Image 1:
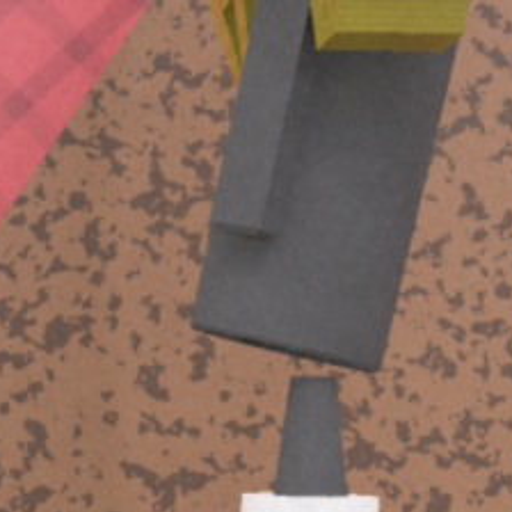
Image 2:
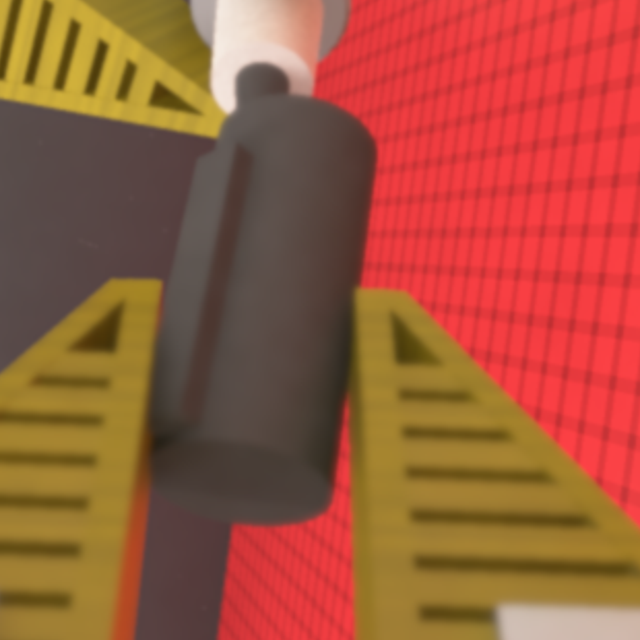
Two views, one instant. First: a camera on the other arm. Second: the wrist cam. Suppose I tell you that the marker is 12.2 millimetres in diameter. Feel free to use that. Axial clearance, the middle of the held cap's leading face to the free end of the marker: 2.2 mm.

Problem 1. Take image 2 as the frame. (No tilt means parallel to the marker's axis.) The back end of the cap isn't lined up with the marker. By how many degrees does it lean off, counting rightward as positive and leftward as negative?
-4°
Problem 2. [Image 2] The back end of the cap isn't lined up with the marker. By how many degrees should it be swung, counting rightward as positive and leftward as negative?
+4°
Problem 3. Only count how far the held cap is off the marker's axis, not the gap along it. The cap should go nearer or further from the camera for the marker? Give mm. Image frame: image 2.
Further, 1.4 mm.
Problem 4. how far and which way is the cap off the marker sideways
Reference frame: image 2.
4.3 mm right
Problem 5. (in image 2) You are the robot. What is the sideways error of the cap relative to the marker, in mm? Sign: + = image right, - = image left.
+4.3 mm
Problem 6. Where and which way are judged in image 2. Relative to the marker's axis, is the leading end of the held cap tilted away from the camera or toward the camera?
Toward
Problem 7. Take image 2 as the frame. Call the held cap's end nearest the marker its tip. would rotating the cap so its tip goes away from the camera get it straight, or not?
yes
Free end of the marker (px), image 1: (313, 377)
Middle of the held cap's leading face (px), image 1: (284, 351)
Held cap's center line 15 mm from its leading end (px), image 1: (326, 169)
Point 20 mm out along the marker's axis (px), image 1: (319, 121)
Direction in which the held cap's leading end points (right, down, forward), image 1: [-0.23, 0.97, 0.11]
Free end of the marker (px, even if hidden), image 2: (255, 140)
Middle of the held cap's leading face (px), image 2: (298, 147)
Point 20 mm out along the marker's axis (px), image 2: (240, 277)
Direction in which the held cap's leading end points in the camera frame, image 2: [0.14, -0.83, 0.54]
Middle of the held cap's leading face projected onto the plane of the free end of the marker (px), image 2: (299, 134)
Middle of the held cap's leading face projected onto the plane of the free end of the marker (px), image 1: (284, 378)
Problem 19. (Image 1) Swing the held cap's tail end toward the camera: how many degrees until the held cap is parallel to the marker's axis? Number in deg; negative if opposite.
-1
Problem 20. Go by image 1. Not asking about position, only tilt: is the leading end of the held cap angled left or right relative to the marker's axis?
Left
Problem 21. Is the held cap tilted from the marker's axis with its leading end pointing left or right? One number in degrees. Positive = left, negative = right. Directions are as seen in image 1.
12
